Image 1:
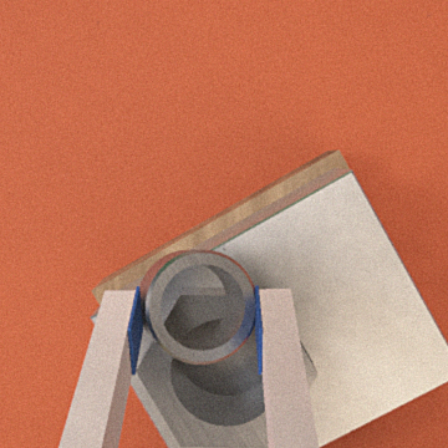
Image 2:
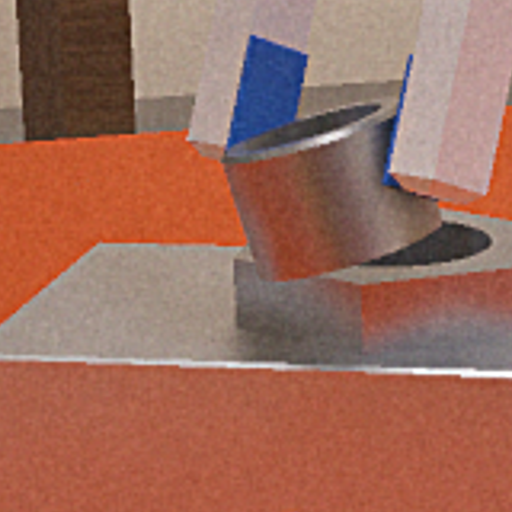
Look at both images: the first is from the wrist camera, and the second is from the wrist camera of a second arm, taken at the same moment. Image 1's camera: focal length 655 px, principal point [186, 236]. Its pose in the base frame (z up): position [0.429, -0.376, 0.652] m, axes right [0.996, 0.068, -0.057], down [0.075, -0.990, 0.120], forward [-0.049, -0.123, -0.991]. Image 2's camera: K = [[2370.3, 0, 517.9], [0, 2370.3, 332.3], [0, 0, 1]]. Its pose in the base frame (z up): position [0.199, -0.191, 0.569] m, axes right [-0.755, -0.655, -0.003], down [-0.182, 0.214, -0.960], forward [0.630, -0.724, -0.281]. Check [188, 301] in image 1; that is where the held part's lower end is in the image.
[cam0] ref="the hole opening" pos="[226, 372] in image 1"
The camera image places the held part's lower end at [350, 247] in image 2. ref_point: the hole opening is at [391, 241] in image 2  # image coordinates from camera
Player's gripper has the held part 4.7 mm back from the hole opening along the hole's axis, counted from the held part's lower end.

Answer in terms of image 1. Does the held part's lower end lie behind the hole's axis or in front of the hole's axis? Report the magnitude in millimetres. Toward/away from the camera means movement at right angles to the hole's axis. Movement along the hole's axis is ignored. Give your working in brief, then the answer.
Image 1: leading end at [188, 301], hole at [226, 372]
Image 2: leading end at [350, 247], hole at [391, 241]
Let g be the gap along the axis, d the offset away from image 1's camera, and s the offset to the right in image 1
s ≈ -11.3 mm
In image 1 it looks -17.7 mm out along the axis: 0.32 g + 0.94 d + 0.09 s = -17.7
In image 2 it looks -0.7 mm out along the axis: 0.97 g + 0.17 d + 0.17 s = -0.7
Solving: g = 4.6 mm, d = -19.3 mm
Final answer: In front, 19.3 mm
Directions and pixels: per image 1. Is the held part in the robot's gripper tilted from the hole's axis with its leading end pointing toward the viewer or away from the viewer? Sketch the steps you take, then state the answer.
Leading end at [188, 301]
10 mm back along its center line: [196, 304]
If it were straight, that would be at [186, 310]
The difference has a component of 6.6 px toward the viewer
At about 4.1 px/mm, that's 6.6 / 4.1 = 1.6 mm
Its tail end leans asin(1.6 / 10) = 9° that way, so its leading end points away from the viewer
Final answer: Away
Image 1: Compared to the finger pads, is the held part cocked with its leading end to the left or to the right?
Left
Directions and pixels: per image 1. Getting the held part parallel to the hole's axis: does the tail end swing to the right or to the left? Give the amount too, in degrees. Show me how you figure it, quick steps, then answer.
Leading end at [188, 301]
10 mm back along its center line: [196, 304]
If it were straight, that would be at [186, 310]
The difference has a component of 9.6 px to the right
At about 4.18 px/mm, that's 9.6 / 4.18 = 2.3 mm
Its tail end leans asin(2.3 / 10) = 13° that way, so its leading end points to the left
Final answer: Left, 13°
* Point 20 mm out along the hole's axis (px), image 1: [226, 400]
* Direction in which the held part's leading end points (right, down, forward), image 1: [-0.19, 0.02, 0.98]
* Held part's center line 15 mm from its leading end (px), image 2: [317, 143]
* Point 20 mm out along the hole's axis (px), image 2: [389, 107]
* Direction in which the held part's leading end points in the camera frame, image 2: [0.28, 0.93, 0.24]
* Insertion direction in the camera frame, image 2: [0.00, 0.96, 0.28]
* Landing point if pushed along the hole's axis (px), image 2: [351, 280]
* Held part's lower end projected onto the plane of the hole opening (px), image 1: [189, 297]
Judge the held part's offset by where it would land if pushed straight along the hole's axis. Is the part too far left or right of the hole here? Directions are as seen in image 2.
left
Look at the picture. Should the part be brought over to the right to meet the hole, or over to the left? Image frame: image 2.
right
